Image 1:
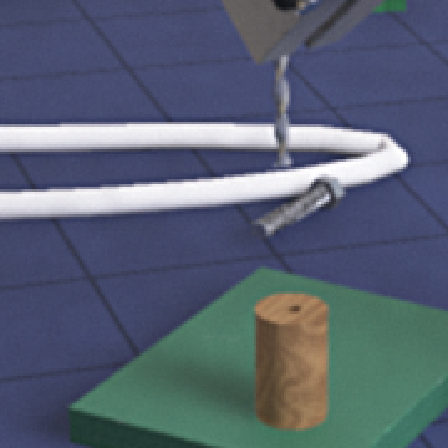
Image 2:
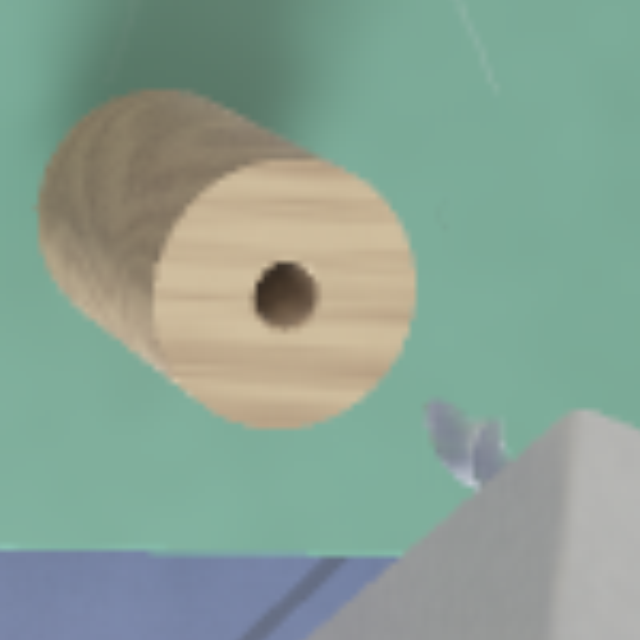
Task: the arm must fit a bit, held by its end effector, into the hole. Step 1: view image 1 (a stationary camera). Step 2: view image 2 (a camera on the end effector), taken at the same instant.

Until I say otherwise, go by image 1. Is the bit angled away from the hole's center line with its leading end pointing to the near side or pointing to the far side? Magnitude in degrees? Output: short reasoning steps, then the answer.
If it were straight, the bit would be seen about 68° from end-on
It's seen about 62° from end-on
Its back end leans 68 - 62 = 6° to the near side, so its leading end points to the far side
Answer: 6 deg to the far side

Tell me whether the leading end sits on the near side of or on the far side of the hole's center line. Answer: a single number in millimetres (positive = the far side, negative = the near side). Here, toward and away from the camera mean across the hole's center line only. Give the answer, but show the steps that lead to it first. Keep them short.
Image 1: leading end at [283, 164], hole at [291, 308]
Image 2: leading end at [453, 424], hole at [286, 295]
Let g be the gap along the axis, d the offset away from image 1's camera, and s the offset to the right in image 1
s ≈ -1.7 mm
In image 1 it looks 27.3 mm out along the axis: 0.9 g + 0.43 d = 27.3
In image 2 it looks 0.9 mm across the axis (down is positive): -0.83 d + 0.56 s = 0.9
Solving: g = 31.4 mm, d = -2.2 mm
Answer: -2.2

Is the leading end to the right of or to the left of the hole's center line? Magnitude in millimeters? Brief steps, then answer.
Leading end at [283, 164], hole at [291, 308]
Gap along the axis ≈ 31.3 mm
Pushed straight in, it lands at [282, 313]
Its miss has a component of 8.7 px left
Scale that way ≈ 5.09 px/mm
Offset = 8.7 / 5.09 = 1.7 mm
Answer: 1.7 mm left
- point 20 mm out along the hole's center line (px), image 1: [292, 215]
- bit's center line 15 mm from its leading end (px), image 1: [280, 92]
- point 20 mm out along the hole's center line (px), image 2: [420, 380]
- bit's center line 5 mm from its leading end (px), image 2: [483, 453]
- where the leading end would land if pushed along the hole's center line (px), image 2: [237, 283]
